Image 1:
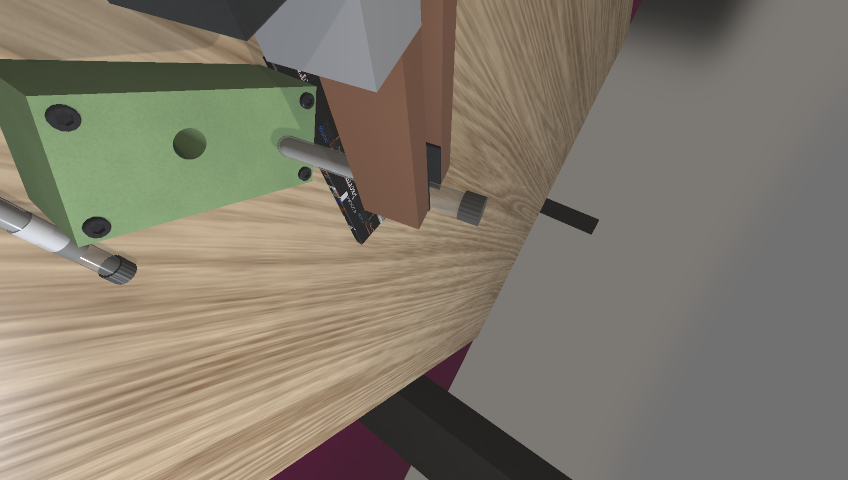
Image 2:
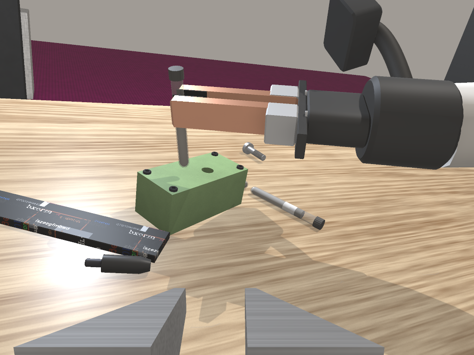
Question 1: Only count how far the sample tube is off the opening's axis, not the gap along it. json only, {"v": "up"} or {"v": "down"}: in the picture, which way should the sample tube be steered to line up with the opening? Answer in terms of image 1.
{"v": "down"}

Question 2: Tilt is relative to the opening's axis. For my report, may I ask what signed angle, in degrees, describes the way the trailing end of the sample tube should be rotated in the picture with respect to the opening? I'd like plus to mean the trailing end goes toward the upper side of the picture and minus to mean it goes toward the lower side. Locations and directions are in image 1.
-8°

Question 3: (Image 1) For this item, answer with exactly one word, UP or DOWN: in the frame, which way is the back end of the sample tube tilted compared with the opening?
UP

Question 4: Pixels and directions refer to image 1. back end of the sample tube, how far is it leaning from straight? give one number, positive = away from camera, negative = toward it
+11°

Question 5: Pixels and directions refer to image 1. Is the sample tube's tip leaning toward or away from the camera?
It's leaning toward the camera.

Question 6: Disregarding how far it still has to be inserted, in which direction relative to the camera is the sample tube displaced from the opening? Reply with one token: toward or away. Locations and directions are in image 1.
away
